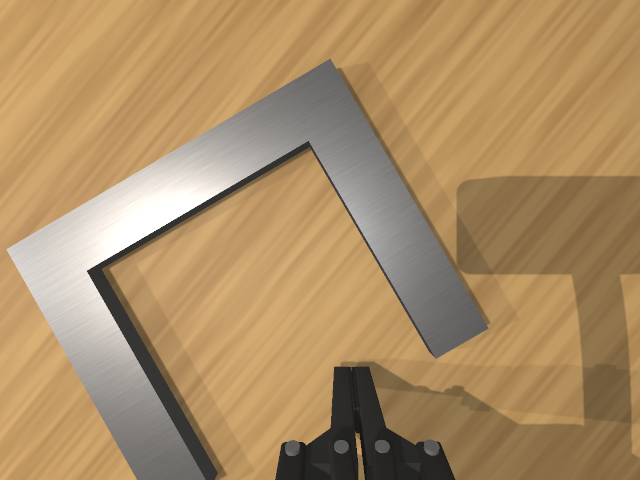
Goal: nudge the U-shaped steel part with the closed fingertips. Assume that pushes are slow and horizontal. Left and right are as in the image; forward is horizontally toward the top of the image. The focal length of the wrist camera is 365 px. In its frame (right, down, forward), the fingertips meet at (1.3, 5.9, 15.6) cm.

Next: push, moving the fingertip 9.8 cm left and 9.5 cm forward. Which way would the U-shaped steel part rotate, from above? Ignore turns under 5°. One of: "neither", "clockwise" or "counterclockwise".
neither
